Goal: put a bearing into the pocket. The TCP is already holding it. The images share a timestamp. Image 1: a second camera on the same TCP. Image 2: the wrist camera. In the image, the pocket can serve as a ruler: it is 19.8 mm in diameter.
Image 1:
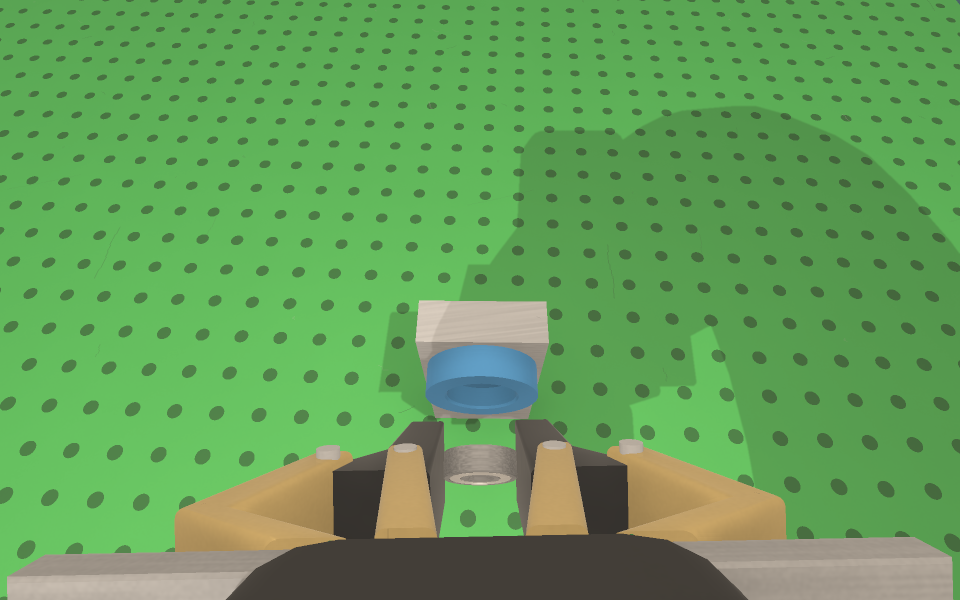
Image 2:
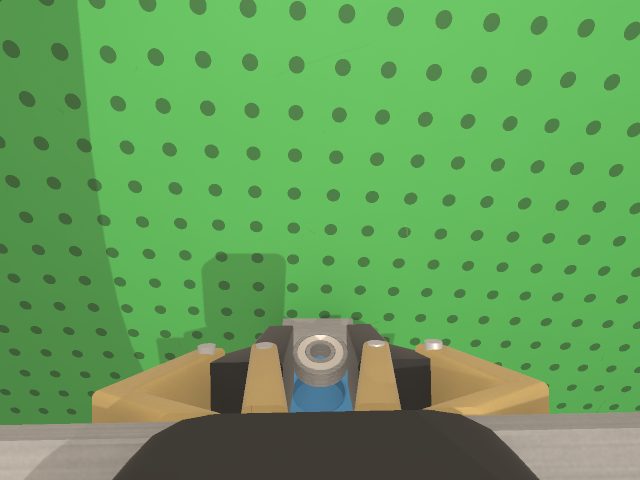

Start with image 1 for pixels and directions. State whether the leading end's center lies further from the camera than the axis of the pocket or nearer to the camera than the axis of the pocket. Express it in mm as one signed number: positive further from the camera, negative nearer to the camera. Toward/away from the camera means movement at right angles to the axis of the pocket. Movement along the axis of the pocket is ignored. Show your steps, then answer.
Image 1: leading end at [480, 453], pocket at [481, 397]
Image 2: leading end at [320, 364], pocket at [318, 389]
Let g be the gap along the axis, d the offset away from image 1's camera, and s the offset to the right in image 1
s ≈ -0.2 mm
In image 1 it looks 14.6 mm out along the axis: 0.94 g + 0.33 d = 14.6
In image 2 it looks 8.1 mm out along the axis: 0.62 g + 0.79 d - 0.02 s = 8.1
Solving: g = 16.5 mm, d = -2.7 mm
Answer: -2.7

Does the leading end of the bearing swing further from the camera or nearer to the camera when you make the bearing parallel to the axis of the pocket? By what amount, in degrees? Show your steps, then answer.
If it were straight, the bearing would be seen about 77° from end-on
It's seen about 77° from end-on
Its rear end leans 77 - 77 = 0°
Answer: 0°
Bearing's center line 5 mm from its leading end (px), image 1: [480, 473]
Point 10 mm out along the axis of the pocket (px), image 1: [481, 432]
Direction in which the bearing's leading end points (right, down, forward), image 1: [0.00, -0.86, 0.50]
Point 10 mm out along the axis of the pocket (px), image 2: [319, 370]
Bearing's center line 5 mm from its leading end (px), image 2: [320, 354]
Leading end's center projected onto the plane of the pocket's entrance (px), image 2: [319, 395]
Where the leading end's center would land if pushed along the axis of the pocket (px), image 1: [480, 393]

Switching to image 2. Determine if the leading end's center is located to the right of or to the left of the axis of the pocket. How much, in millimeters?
0.3 mm right
